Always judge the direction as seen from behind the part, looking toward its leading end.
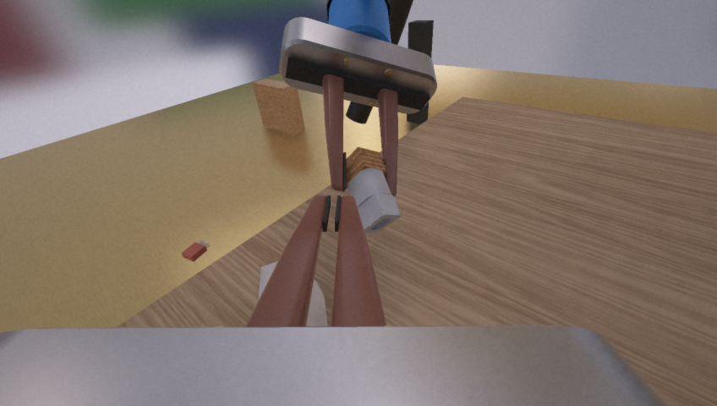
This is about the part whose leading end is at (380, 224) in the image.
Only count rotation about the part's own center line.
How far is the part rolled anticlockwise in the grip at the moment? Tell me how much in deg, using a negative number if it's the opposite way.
+18.8
